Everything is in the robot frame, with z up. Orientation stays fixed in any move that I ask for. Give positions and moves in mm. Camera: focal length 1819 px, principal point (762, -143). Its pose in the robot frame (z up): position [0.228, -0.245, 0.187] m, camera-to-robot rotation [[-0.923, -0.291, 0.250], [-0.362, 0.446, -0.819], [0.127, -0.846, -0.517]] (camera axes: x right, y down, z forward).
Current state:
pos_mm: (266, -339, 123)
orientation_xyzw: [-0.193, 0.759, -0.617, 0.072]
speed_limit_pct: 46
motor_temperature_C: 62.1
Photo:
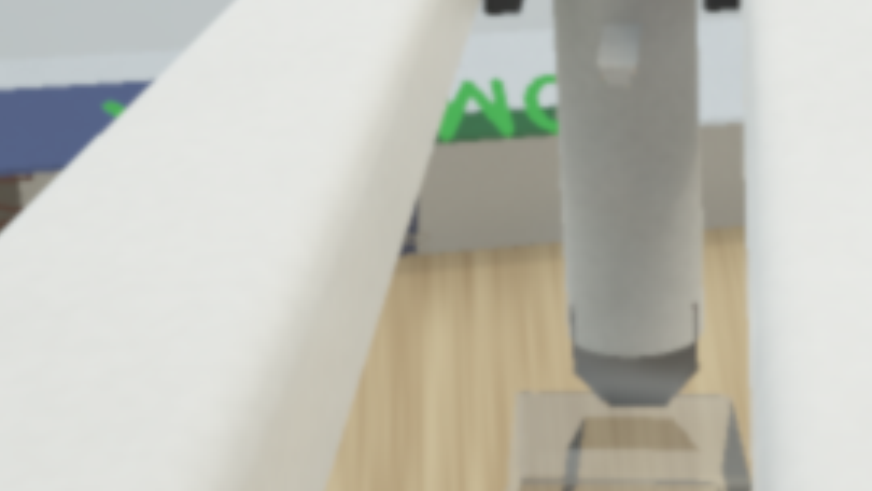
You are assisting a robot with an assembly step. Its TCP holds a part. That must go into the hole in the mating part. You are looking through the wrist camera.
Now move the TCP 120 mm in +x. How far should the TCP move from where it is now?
(120, 0, 0)
